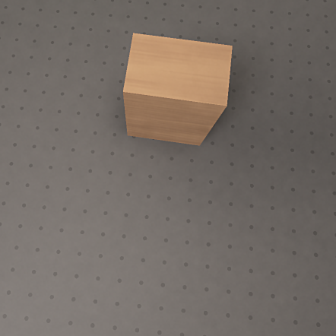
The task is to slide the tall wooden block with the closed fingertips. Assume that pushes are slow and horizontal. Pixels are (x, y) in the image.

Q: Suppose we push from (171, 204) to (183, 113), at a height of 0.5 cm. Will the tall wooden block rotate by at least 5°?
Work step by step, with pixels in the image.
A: In the image, it goes mostly up.
The center of mass is at (171, 97). Projected to the push's height, it's at (167, 115).
The push's line passes right of the center of mass.
Pushing up, right of the center of mass, turns it counterclockwise.
Answer: Yes.
